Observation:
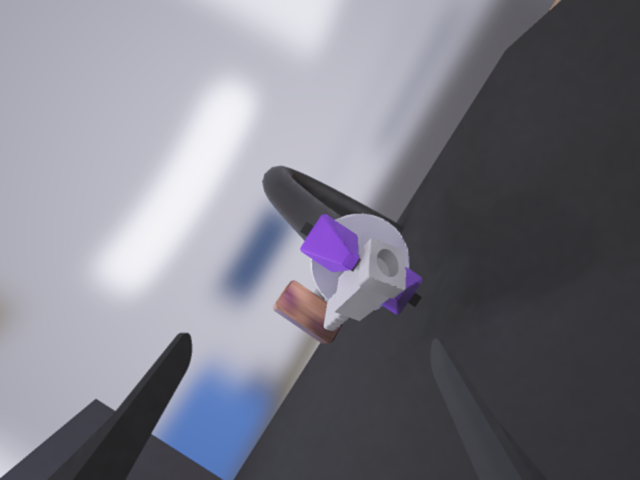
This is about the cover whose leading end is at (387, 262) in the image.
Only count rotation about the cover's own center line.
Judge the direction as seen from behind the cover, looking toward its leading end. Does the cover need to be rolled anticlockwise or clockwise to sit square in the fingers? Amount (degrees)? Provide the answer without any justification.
15.8° anticlockwise
